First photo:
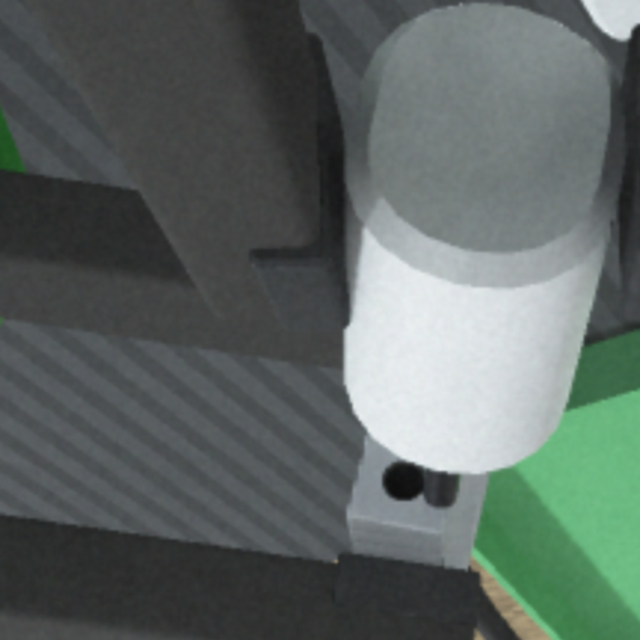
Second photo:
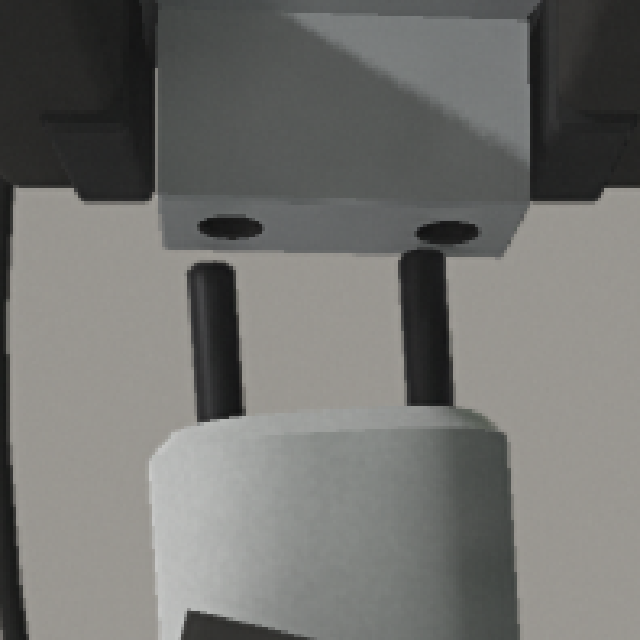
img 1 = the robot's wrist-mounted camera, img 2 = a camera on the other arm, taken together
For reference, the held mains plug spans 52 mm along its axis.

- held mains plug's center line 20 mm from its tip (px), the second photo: x=330, y=483
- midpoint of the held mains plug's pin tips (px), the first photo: x=453, y=429
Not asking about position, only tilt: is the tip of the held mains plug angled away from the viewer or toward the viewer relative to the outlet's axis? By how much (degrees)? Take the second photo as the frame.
5° toward
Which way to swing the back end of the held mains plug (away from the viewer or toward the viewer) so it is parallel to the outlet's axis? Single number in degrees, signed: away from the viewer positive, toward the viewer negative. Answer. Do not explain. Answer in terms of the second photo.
-5
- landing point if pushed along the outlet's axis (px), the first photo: x=453, y=433
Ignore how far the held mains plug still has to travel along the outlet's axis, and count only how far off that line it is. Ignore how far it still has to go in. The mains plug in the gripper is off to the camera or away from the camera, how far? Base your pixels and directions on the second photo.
Away from the camera, 4.5 mm.
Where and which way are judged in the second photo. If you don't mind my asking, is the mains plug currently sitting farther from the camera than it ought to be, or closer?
farther
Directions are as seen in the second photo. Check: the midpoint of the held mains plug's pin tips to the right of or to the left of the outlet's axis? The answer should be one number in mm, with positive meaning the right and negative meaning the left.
-2.1
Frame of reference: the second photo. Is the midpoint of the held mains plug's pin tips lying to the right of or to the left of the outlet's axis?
left
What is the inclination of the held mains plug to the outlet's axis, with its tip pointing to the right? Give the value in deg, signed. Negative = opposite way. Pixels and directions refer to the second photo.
-4
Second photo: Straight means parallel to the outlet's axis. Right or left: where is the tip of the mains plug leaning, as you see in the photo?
left
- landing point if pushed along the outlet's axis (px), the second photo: x=316, y=249
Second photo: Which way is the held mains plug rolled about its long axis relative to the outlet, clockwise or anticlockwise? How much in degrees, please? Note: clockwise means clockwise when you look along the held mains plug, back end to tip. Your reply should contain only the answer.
2° anticlockwise
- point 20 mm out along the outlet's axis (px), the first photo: x=411, y=324
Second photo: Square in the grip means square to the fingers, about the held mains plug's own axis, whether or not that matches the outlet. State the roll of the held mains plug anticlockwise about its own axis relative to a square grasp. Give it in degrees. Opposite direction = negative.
-11
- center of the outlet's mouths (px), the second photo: x=339, y=230
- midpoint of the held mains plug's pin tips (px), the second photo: x=316, y=259
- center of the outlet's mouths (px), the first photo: x=420, y=414
